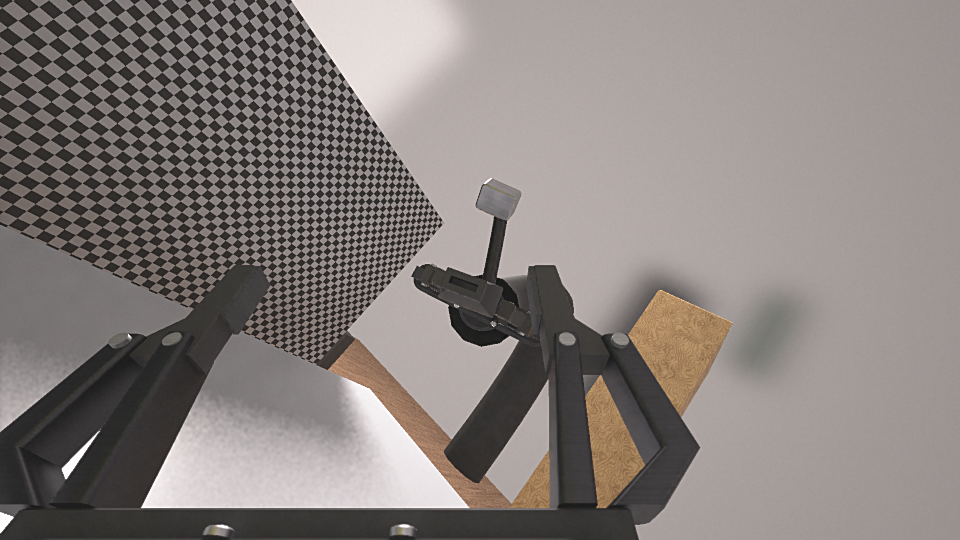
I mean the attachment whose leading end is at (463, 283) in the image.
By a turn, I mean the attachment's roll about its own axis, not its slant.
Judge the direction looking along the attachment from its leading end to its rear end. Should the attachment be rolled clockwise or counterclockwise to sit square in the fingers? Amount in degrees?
clockwise, 6°

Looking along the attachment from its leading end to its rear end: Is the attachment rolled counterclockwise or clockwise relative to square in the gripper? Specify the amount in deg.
counterclockwise, 6°

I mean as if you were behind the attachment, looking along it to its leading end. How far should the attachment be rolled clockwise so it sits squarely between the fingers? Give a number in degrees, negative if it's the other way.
-6

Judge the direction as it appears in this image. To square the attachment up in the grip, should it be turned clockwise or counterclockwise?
clockwise
